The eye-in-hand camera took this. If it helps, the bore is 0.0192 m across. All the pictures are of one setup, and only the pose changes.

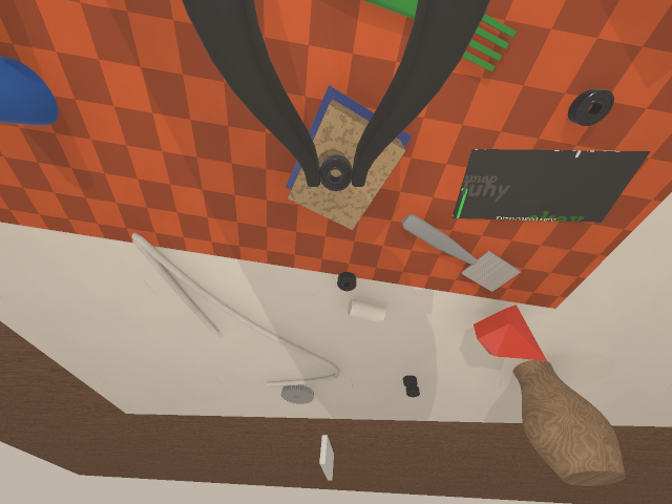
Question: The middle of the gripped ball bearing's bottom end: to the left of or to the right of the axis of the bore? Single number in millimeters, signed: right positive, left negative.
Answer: 3
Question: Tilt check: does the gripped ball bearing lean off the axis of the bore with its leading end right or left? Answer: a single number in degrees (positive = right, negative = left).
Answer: 0.0
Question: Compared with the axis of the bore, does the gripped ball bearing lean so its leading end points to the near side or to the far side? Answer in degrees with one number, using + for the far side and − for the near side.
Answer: 0.0
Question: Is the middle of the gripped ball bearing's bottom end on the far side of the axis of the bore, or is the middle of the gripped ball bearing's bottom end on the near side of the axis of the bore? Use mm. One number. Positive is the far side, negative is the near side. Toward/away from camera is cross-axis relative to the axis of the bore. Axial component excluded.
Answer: -2
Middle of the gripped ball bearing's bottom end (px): [336, 171]
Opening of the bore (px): [332, 166]
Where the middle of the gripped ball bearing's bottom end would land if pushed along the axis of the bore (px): [337, 164]
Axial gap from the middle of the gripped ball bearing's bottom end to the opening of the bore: 12 mm

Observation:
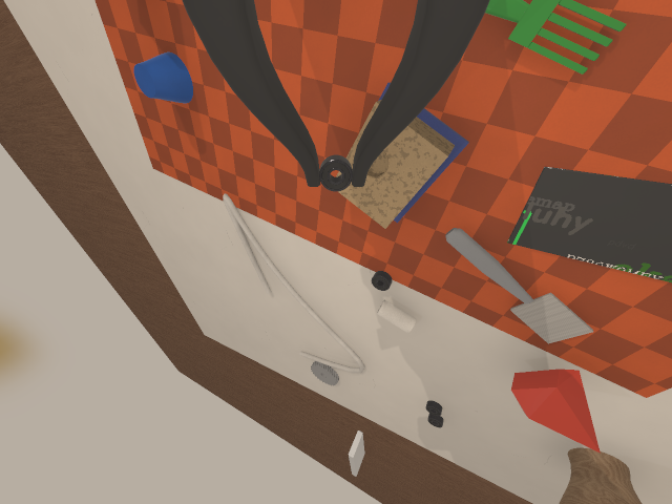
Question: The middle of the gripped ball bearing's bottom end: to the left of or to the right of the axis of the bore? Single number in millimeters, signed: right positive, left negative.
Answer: -13
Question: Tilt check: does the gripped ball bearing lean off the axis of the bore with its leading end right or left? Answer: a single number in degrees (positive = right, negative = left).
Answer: -28.1
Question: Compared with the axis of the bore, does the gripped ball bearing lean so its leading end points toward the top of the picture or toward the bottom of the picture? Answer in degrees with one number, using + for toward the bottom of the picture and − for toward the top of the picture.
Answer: -1.4
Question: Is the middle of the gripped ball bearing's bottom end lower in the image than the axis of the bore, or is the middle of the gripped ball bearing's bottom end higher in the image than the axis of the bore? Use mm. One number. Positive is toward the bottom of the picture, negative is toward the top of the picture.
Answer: -1
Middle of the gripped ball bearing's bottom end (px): [336, 171]
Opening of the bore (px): [373, 162]
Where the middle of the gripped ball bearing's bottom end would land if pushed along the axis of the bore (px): [355, 158]
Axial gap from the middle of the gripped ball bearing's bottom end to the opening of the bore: 27 mm

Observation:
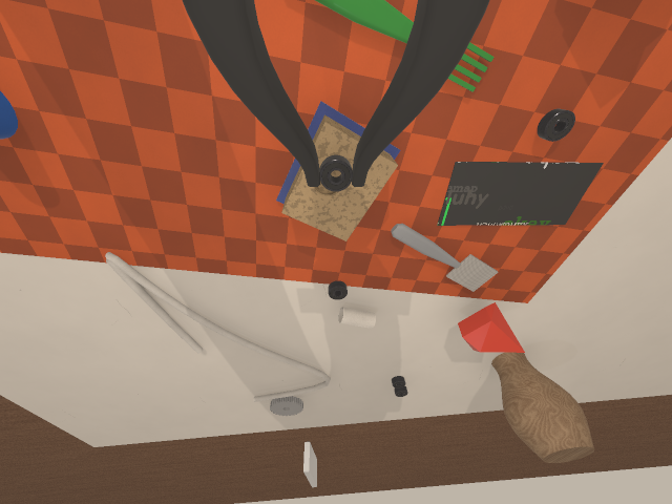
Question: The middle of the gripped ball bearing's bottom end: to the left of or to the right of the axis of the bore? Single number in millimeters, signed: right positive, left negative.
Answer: 5
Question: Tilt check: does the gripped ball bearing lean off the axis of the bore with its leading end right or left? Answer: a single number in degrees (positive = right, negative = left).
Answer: 1.3
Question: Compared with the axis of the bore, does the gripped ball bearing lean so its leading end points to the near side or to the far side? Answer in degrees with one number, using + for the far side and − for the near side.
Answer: -3.2
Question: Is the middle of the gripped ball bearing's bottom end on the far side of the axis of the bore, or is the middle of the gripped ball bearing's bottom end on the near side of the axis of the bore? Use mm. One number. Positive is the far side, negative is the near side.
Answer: -9
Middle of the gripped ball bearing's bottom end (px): [335, 171]
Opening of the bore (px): [327, 181]
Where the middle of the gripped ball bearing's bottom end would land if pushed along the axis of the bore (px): [335, 166]
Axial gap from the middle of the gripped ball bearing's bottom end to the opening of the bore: 9 mm

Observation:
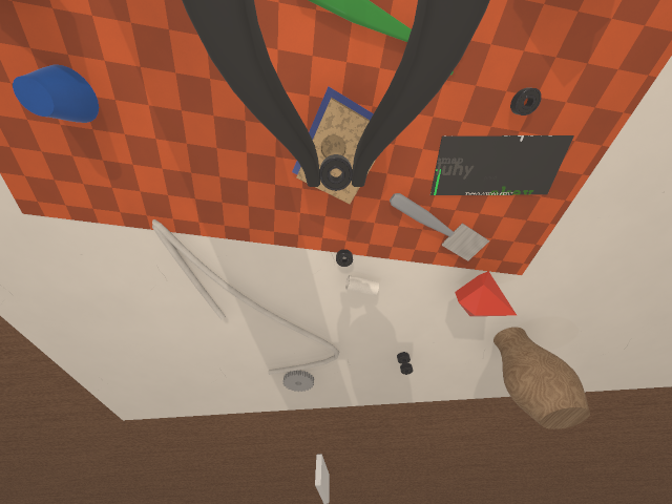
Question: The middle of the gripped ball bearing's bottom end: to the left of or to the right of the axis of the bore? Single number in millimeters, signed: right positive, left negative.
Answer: 2
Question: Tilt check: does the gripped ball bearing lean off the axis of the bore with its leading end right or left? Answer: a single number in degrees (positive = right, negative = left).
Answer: -0.1
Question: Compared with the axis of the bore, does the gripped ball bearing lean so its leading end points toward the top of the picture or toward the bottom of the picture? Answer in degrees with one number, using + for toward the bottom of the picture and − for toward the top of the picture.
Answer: -0.1
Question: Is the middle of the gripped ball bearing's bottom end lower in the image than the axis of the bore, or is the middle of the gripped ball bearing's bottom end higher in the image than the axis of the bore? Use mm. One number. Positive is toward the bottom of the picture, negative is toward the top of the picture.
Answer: 0
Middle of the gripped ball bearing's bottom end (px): [335, 171]
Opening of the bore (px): [333, 149]
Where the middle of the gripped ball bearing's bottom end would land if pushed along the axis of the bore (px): [335, 148]
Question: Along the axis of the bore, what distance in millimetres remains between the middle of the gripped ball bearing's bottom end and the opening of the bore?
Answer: Can't tell exactly from nearly end-on: roughly 42 to 65 mm. A side view would settle it.
